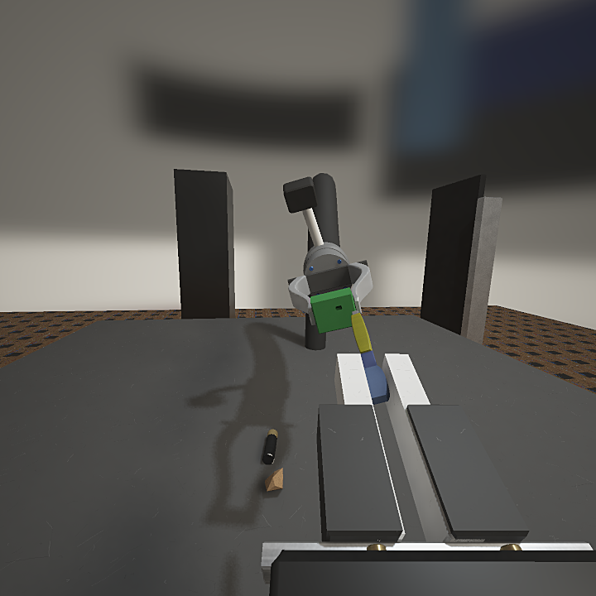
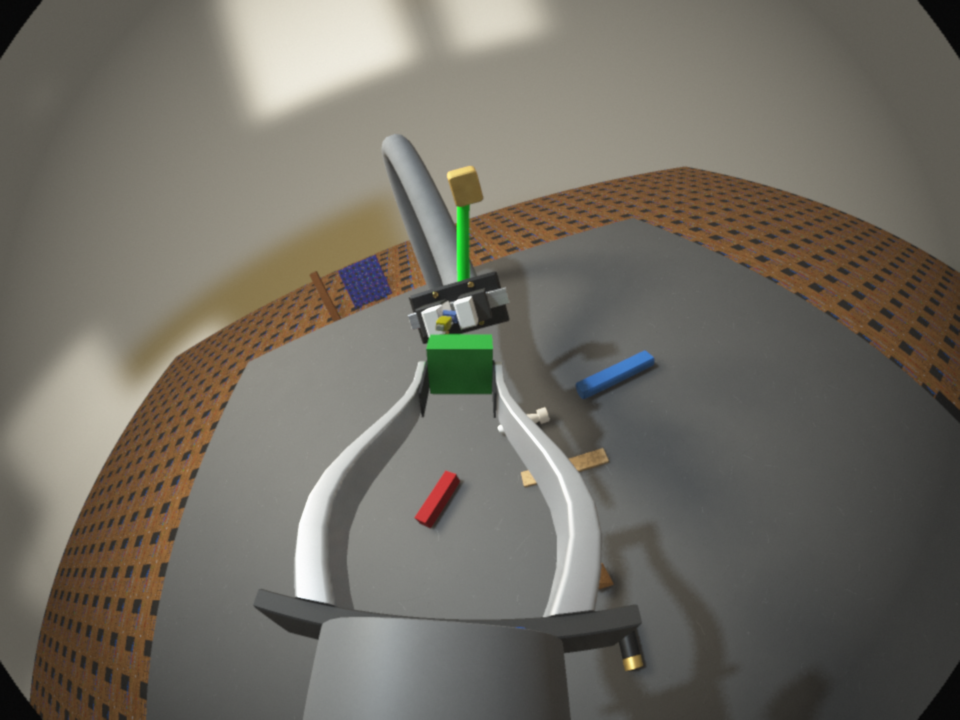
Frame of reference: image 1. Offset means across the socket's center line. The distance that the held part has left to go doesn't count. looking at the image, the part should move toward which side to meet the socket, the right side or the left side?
the left side
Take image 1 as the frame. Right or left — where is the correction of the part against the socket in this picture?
Left
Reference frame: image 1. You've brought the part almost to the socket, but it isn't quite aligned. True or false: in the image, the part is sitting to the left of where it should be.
False
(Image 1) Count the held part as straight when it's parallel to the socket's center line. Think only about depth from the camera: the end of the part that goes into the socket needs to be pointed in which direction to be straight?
Away from the camera
